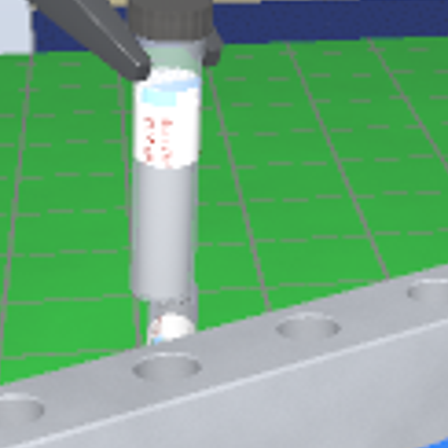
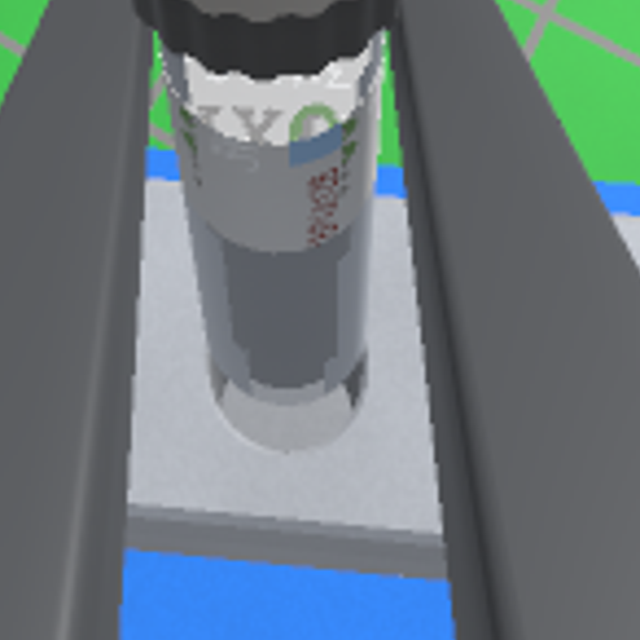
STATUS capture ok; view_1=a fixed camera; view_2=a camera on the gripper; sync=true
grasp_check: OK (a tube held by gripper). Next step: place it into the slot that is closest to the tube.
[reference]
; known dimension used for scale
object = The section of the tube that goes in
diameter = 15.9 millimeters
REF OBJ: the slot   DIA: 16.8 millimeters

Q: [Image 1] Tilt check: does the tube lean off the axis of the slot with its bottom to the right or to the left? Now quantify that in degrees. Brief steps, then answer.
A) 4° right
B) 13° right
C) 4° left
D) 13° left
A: Bottom at (162, 292)
50 mm back along its center line: (167, 108)
If it were straight, that would be at (151, 101)
The difference has a component of 15.4 px to the right
At about 4.19 px/mm, that's 15.4 / 4.19 = 3.7 mm
Its tail end leans asin(3.7 / 50) = 4° that way, so its bottom points to the left
Answer: C
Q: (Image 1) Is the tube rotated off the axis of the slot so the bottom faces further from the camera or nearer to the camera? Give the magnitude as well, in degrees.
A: Further, 6°
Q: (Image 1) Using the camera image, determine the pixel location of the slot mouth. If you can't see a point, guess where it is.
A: (166, 366)
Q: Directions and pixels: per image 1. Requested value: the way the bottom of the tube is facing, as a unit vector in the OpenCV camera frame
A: [-0.09, 0.88, 0.47]
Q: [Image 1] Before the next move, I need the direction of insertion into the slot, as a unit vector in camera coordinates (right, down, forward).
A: [0.00, 0.92, 0.40]
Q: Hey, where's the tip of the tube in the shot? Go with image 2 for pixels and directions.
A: (285, 320)
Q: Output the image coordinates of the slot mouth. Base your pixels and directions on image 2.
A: (285, 362)
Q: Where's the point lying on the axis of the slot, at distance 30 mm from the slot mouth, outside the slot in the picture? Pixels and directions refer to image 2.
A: (284, 297)
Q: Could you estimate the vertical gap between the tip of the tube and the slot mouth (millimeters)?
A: 20.8 mm
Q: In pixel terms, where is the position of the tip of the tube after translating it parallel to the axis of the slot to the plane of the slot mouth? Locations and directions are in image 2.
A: (285, 363)
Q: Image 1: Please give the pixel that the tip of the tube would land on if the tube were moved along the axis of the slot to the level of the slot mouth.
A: (166, 366)
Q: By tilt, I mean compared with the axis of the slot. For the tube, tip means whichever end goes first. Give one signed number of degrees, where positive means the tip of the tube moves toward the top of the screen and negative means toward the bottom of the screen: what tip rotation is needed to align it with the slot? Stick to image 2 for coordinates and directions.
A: 7
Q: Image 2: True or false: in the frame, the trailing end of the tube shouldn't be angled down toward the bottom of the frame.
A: False
